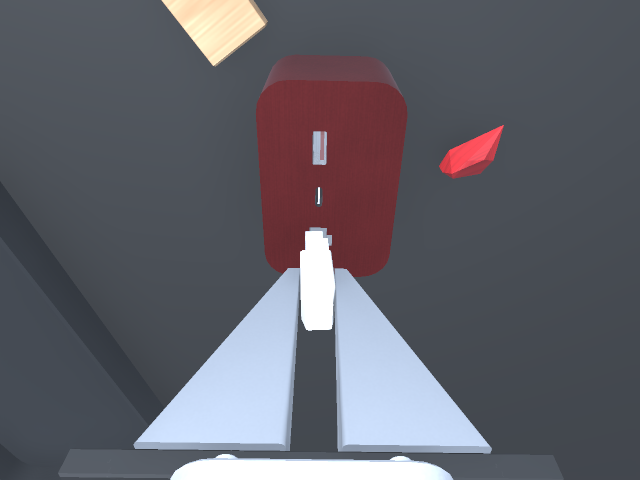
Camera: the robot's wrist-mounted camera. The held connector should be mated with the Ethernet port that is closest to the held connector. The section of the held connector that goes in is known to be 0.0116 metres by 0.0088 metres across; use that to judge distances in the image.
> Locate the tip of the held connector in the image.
(313, 242)

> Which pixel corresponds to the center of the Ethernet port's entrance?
(318, 240)

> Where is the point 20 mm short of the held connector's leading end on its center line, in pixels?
(316, 275)

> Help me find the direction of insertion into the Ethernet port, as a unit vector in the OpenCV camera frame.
[0.00, -0.56, 0.83]

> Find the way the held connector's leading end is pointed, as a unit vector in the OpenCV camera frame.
[-0.07, -0.57, 0.82]

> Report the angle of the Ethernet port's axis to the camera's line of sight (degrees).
34

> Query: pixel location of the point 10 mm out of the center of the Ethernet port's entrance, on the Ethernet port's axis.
(317, 254)

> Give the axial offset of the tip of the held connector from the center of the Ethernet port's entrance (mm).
4.7

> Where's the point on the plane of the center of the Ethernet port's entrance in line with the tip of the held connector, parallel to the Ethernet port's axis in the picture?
(313, 236)

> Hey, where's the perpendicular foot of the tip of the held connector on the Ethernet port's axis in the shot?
(317, 246)

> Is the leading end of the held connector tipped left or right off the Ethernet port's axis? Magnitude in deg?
4 degrees left

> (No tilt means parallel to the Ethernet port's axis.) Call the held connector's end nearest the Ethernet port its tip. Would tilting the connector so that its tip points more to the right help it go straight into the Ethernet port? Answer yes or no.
yes

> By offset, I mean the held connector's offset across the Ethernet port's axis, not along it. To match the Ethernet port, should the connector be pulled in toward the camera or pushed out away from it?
Pushed out

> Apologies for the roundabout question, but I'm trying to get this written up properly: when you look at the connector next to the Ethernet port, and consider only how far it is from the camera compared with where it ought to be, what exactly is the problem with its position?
It's too close to the camera

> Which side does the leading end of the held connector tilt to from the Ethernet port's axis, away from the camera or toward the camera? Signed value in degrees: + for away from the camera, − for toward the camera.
-1

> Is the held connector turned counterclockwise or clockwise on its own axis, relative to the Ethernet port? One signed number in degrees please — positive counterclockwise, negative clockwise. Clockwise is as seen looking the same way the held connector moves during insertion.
0
